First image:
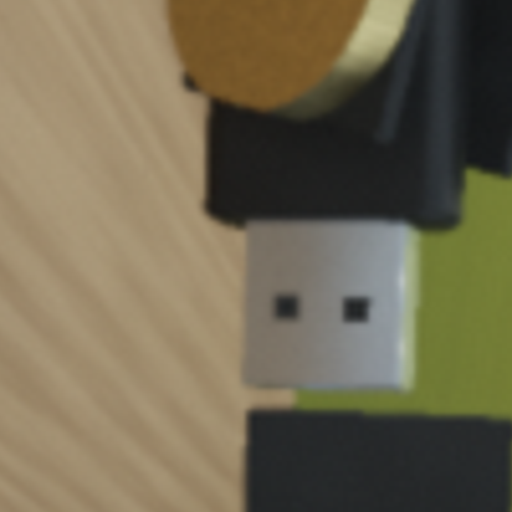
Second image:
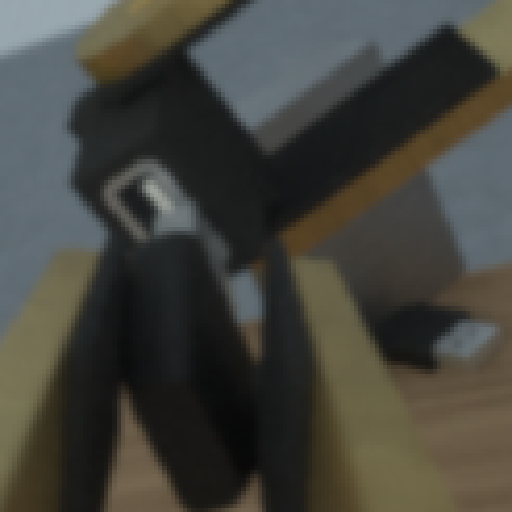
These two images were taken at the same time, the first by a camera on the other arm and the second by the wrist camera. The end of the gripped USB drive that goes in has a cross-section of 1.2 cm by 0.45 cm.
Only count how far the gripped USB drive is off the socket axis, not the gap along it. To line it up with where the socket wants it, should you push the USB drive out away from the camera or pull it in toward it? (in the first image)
Push out
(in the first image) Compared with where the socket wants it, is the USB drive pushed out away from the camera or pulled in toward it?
Pulled in
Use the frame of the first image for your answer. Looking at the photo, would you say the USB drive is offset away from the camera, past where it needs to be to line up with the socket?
No
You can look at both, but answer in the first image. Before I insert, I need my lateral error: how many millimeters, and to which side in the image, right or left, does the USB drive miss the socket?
4.1 mm, left
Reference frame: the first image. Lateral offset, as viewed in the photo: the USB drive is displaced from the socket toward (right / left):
Left
